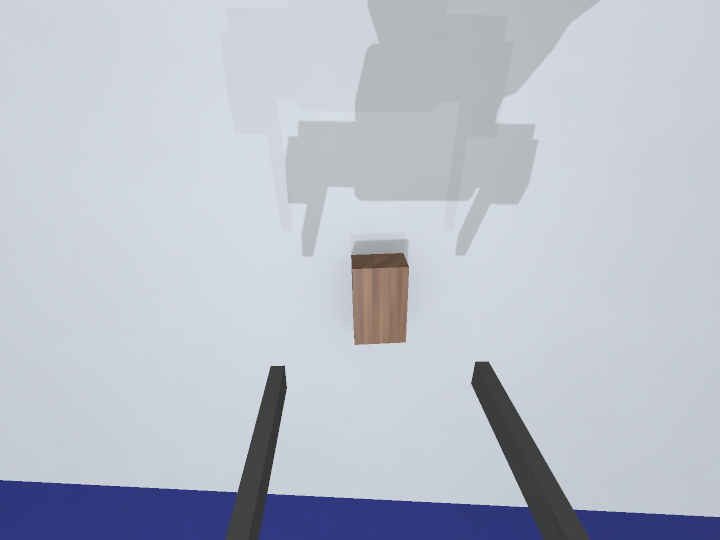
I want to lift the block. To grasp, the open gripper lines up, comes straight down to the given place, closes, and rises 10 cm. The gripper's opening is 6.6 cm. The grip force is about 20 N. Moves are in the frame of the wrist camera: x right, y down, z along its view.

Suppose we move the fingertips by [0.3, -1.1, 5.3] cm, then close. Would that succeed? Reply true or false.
true

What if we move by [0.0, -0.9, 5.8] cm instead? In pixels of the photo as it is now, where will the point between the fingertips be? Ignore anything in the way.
[374, 322]

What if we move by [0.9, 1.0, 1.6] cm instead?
[400, 386]

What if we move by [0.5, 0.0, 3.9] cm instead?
[386, 348]

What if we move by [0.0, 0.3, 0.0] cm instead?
[380, 381]

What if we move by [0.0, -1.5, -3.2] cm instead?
[387, 351]

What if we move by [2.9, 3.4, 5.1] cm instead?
[432, 411]

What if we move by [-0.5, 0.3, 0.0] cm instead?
[366, 382]
